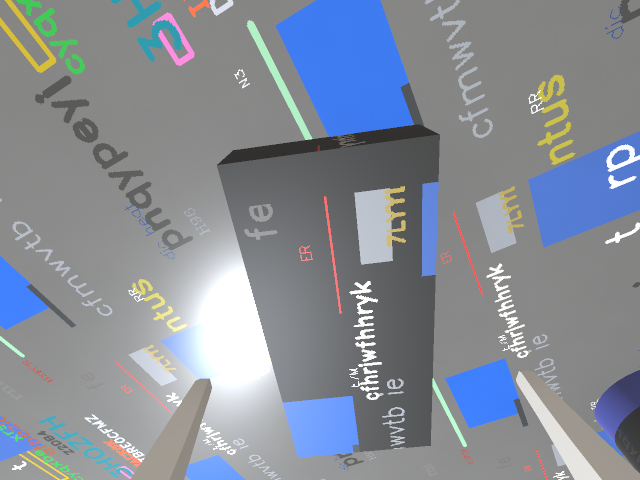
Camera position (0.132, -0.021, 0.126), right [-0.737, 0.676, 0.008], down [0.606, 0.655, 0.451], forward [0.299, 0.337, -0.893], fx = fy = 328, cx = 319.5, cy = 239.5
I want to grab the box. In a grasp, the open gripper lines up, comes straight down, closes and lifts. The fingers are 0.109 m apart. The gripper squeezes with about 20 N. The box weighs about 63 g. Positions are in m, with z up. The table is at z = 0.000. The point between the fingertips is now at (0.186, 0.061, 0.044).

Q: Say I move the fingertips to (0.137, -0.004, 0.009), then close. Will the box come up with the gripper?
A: No.

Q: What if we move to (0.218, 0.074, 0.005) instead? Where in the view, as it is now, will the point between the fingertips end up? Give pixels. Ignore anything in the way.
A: (320, 358)
